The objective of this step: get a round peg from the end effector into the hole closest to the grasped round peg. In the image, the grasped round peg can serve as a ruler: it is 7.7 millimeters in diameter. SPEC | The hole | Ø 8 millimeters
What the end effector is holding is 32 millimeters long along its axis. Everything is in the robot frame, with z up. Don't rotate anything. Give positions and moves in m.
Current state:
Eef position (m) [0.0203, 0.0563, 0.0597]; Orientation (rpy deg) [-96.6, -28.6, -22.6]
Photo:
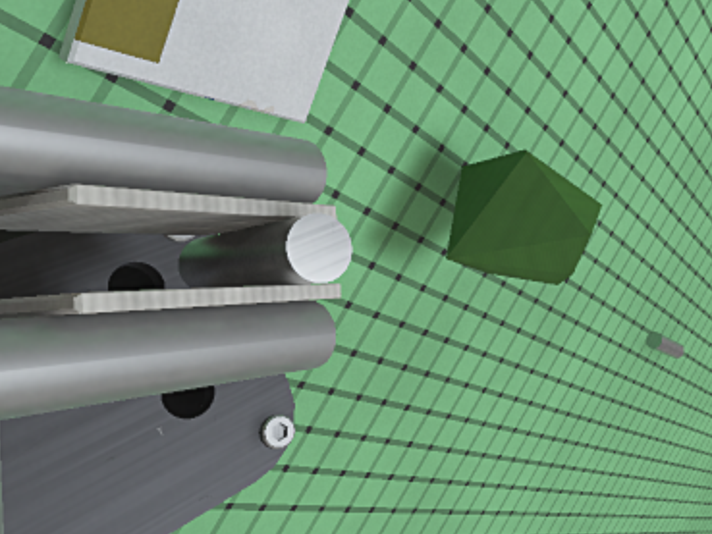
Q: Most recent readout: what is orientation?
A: [-96.6, -28.6, -22.6]
